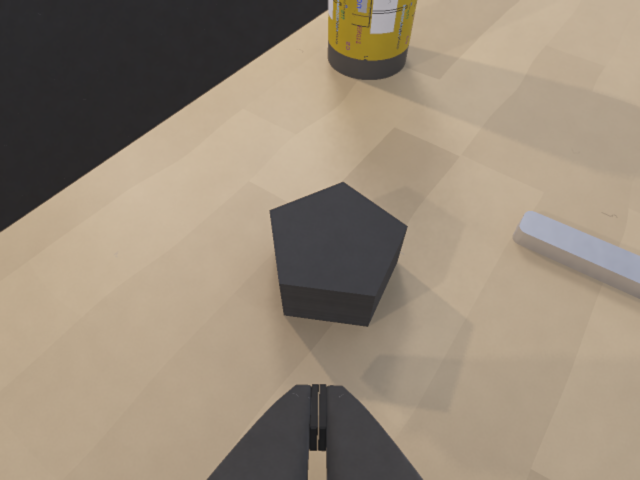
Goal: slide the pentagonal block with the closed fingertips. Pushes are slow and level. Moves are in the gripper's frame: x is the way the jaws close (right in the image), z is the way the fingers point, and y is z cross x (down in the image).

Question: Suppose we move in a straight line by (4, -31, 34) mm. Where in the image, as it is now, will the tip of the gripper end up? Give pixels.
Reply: (330, 280)

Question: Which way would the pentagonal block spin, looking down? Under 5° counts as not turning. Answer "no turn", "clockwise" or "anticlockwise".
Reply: no turn

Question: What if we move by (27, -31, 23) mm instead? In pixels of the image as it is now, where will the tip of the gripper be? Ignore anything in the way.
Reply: (389, 289)

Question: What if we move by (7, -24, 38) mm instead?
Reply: (338, 293)

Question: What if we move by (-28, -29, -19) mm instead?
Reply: (225, 339)

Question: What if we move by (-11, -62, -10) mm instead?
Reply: (284, 223)

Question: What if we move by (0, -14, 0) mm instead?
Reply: (319, 357)

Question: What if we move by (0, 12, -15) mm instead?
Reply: (317, 453)

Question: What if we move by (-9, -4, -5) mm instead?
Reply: (292, 391)
